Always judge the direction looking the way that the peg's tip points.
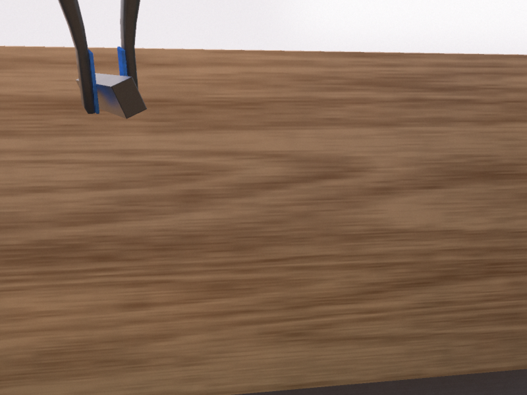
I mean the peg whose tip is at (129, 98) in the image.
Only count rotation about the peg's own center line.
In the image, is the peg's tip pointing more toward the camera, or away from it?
toward
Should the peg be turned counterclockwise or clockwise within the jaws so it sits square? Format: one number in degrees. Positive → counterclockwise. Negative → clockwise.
19
